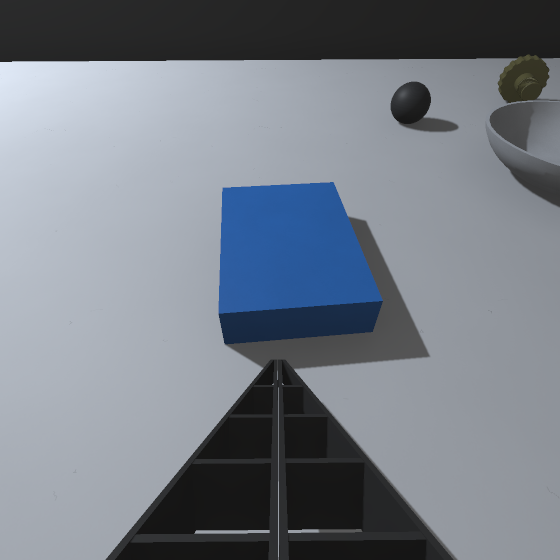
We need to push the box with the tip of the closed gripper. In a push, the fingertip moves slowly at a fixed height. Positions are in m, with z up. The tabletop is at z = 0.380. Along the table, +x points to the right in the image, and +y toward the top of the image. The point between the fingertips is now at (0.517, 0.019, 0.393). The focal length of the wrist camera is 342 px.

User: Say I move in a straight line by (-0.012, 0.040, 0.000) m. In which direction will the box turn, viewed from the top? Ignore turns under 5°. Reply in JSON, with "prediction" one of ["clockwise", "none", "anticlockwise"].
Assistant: {"prediction": "clockwise"}

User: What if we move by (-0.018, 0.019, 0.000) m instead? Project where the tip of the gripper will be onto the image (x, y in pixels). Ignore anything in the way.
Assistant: (239, 333)

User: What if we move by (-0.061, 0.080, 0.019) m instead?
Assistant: (167, 222)

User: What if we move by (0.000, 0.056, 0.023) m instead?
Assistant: (278, 245)

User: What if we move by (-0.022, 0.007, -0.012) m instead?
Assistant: (230, 370)
